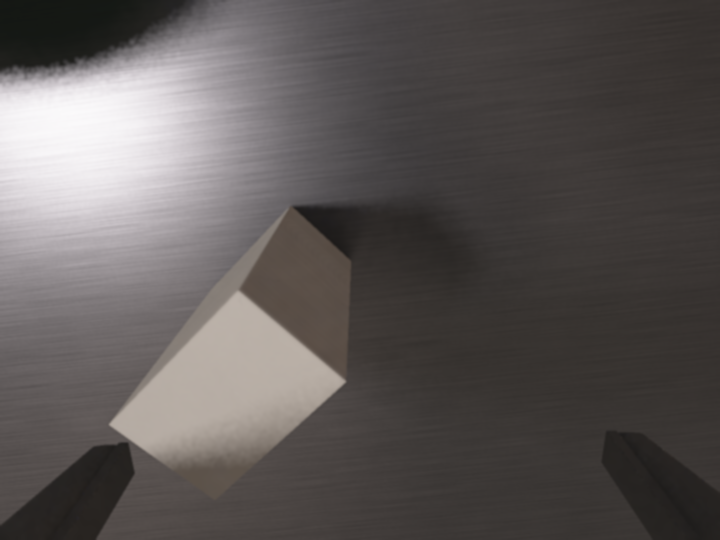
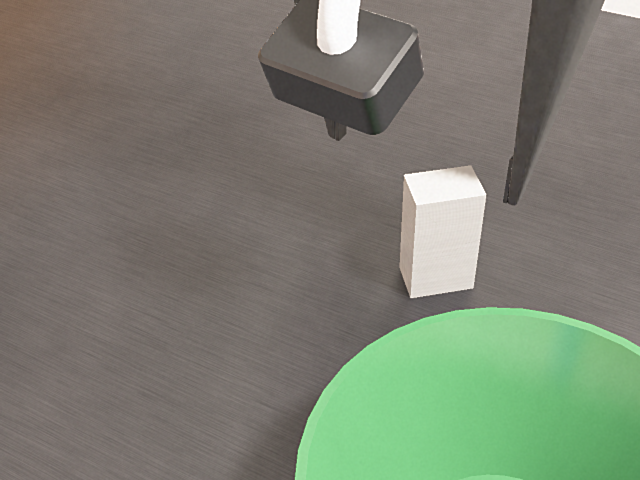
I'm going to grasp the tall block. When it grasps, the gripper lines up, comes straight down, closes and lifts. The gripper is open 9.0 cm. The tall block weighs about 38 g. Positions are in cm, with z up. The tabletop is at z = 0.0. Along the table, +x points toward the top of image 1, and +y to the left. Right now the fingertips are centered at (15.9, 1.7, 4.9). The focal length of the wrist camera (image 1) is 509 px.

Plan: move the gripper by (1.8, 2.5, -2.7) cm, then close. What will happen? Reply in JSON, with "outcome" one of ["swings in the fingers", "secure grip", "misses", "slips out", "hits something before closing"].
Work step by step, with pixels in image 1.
Open fingertips: (64, 312) and (453, 302)
Their height above the table: 2.1 cm
Way in: clear.
The fingers overlap it by 3.9 cm from their tips.
Width at the pads: 3.5 cm
Once gripped, the pads press on it about 10° from head-on.
Weight: about 38 g
Center of mass: (260, 322), 0.1 cm horizontally from the middle of where it's gripped
The pads can hold that.
Answer: {"outcome": "secure grip"}
